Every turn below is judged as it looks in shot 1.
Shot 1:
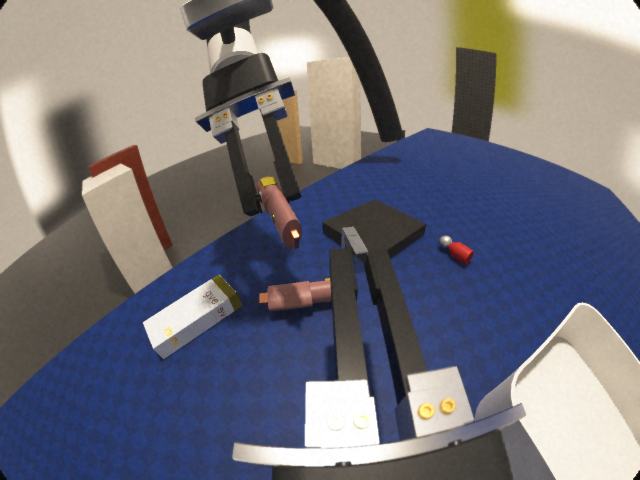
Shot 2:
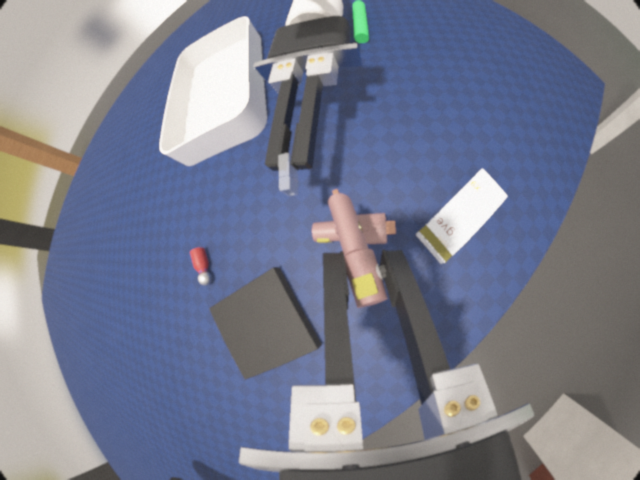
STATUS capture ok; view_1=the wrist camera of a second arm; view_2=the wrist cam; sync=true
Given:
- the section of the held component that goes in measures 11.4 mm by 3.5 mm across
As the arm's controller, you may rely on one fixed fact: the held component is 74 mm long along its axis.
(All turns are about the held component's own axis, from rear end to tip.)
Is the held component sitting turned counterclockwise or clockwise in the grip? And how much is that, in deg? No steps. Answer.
20° clockwise
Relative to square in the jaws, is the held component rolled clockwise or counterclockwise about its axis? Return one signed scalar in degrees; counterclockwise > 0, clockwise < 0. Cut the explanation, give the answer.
-20
